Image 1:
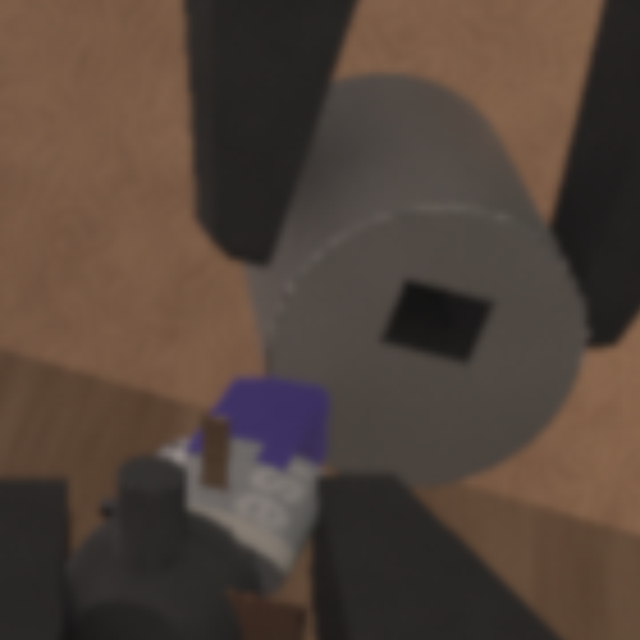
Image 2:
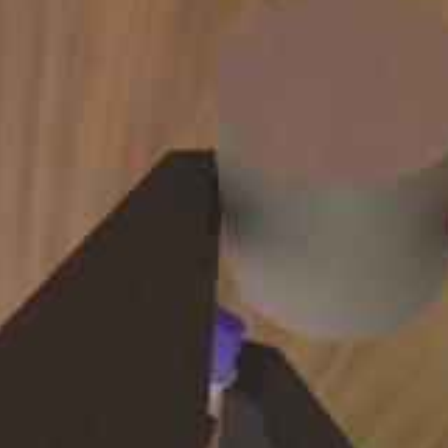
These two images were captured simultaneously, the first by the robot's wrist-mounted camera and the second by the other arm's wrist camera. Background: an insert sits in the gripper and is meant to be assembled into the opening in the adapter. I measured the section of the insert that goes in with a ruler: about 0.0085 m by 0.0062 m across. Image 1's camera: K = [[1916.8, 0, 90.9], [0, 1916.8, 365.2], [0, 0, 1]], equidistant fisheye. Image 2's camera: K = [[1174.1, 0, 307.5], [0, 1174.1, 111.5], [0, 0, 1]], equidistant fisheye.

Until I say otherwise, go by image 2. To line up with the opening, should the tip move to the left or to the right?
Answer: Right

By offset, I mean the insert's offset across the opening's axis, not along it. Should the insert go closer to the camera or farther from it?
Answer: Closer

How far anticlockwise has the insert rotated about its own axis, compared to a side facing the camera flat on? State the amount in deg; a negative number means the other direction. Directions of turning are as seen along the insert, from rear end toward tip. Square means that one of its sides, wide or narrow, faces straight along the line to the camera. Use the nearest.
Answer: -12

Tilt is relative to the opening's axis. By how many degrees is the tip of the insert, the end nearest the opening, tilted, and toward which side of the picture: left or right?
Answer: 23° to the right

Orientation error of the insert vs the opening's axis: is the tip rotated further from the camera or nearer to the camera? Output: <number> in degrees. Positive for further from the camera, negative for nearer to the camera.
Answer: -4

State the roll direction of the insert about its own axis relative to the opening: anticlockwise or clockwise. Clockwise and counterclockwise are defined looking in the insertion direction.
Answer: Anticlockwise

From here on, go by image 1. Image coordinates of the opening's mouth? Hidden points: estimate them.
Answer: [437, 322]

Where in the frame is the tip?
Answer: [292, 397]

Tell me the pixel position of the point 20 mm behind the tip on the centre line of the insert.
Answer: [224, 506]

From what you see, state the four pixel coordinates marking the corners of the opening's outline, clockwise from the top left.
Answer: [405, 278], [495, 301], [468, 364], [379, 342]

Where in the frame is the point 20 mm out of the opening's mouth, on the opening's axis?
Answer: [477, 431]

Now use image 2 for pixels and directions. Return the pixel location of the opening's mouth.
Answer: [337, 264]

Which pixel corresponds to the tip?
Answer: [225, 319]

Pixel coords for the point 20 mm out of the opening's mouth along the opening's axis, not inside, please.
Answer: [334, 336]

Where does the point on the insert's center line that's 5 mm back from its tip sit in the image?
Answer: [214, 333]

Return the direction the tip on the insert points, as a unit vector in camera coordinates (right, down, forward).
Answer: [0.39, -0.58, -0.72]

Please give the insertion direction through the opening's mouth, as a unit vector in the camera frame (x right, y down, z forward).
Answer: [0.00, -0.67, -0.75]

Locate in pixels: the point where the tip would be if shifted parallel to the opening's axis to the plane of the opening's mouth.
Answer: [217, 252]

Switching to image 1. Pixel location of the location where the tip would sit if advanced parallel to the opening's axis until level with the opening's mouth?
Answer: [270, 299]
